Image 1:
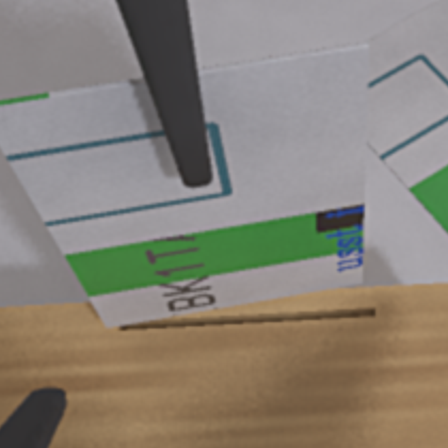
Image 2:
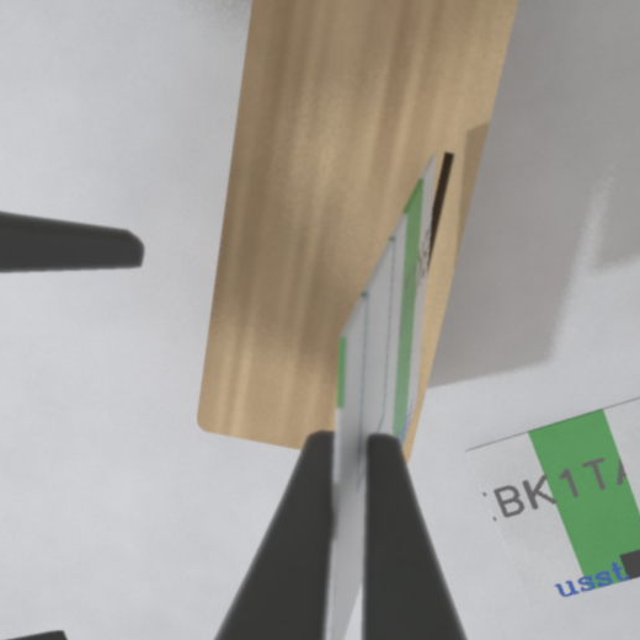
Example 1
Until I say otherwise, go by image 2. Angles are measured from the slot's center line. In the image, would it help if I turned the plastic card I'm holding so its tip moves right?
No

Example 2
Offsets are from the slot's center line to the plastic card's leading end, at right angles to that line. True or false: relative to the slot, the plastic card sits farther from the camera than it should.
False

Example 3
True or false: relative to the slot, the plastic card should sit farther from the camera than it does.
True

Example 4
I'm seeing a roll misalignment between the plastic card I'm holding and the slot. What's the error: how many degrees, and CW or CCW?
8° CCW
